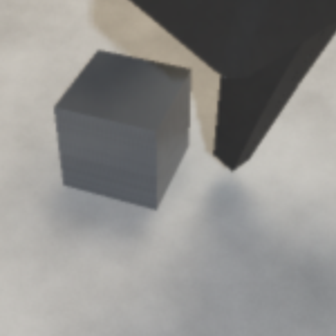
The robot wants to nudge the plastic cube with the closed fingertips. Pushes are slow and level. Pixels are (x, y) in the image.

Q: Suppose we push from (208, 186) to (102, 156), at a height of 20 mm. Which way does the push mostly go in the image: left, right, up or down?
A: left

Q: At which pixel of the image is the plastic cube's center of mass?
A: (126, 127)

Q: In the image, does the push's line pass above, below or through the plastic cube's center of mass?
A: Below it

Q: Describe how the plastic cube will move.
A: It slides, and turns clockwise by about 40° (seen from above).
